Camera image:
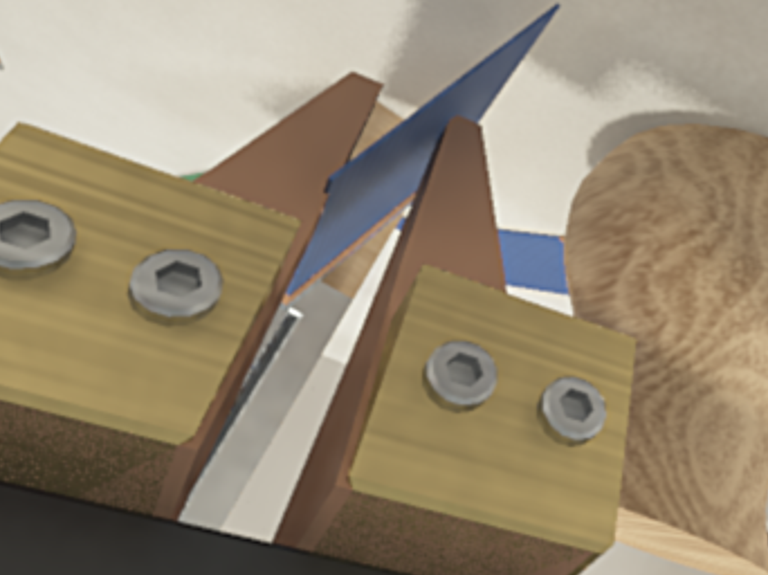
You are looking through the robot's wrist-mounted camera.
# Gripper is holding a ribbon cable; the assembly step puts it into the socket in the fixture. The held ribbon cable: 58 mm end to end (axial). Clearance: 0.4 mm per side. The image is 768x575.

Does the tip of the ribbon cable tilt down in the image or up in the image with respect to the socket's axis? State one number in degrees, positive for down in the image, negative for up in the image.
9.3
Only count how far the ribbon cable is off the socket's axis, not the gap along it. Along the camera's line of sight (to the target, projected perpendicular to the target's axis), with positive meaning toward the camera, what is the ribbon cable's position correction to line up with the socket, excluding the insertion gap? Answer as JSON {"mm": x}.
{"mm": 16.0}
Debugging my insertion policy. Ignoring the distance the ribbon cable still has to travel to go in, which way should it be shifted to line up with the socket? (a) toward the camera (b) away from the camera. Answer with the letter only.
a
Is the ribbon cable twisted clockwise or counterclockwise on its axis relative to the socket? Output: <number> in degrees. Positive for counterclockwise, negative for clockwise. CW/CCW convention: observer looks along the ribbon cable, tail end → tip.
-19.2
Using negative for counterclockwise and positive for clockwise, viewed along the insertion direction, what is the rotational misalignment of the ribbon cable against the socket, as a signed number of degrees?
+19.2°
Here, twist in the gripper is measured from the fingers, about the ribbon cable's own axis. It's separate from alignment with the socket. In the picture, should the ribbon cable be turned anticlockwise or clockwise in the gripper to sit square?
anticlockwise
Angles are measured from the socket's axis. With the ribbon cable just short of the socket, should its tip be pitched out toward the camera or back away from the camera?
Out toward the camera
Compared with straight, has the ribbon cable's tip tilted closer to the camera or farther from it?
Farther from the camera.
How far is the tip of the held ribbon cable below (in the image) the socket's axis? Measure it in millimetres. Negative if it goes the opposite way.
-21.7
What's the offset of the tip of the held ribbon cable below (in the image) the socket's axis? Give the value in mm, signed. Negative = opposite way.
-21.7
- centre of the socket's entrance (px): [233, 413]
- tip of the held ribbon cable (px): [365, 240]
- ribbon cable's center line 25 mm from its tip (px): [394, 189]
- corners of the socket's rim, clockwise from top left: [289, 311], [299, 316], [170, 528], [158, 524]
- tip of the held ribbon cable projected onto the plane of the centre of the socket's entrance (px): [352, 243]
